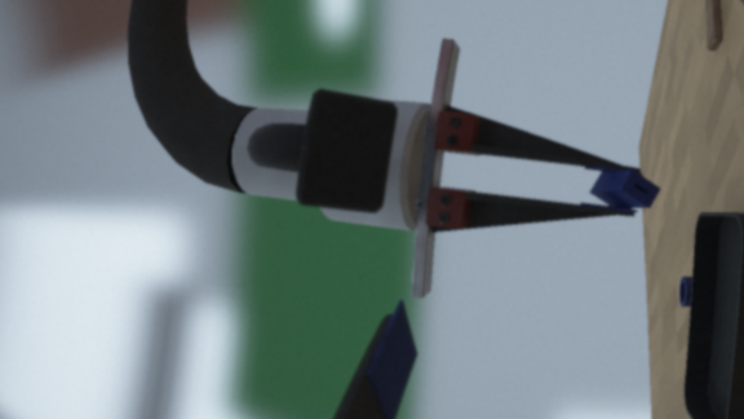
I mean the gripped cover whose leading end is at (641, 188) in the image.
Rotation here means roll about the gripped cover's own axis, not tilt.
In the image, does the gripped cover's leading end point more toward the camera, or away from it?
Toward
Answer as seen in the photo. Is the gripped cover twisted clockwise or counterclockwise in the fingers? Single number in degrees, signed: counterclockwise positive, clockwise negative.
-25
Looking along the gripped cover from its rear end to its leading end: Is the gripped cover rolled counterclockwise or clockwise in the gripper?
Counterclockwise
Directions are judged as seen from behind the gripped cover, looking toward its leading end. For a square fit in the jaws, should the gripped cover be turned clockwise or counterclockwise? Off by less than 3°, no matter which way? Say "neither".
Clockwise
